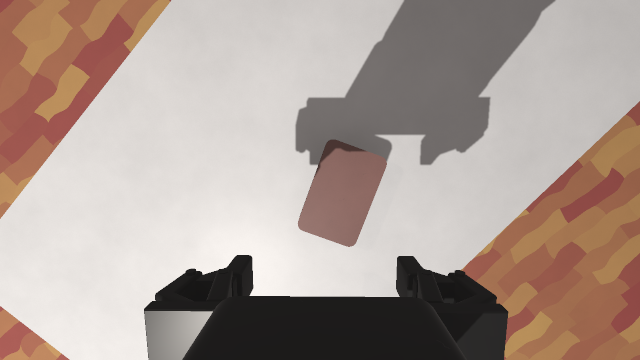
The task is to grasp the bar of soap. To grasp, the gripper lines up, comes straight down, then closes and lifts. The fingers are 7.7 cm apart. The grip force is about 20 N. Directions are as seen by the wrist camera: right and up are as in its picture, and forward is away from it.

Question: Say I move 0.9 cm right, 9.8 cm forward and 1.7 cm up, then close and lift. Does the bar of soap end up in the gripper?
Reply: Yes
